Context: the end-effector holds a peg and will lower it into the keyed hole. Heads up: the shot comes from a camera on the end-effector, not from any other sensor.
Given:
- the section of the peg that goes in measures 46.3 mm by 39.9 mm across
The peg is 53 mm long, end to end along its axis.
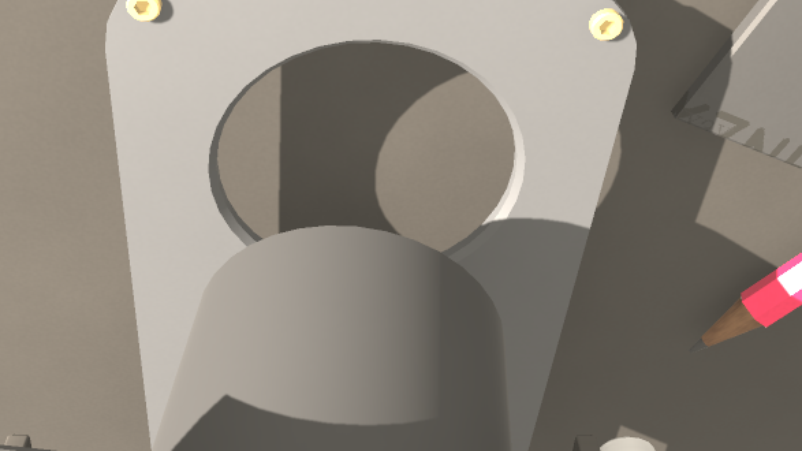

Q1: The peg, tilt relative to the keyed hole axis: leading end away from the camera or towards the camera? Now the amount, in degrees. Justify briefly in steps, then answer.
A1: If it were straight, the peg would be seen about 50° from end-on
It's seen about 49° from end-on
Its rear end leans 50 - 49 = 1° towards the camera, so its leading end points away from the camera
So: 1° away
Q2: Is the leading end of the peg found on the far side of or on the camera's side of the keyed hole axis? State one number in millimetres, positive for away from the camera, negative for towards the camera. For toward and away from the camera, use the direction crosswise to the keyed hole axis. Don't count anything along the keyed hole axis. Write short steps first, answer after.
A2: Leading end at [349, 342], keyed hole at [367, 175]
Gap along the axis ≈ 20.5 mm
Pushed straight in, it lands at [347, 231]
Its miss has a component of 55.7 px away from the camera
Scale that way ≈ 5.18 px/mm
Offset = 55.7 / 5.18 = 10.8 mm
So: 10.8
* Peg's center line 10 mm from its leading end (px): [340, 407]
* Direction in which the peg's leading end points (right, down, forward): [0.08, -0.53, 0.84]
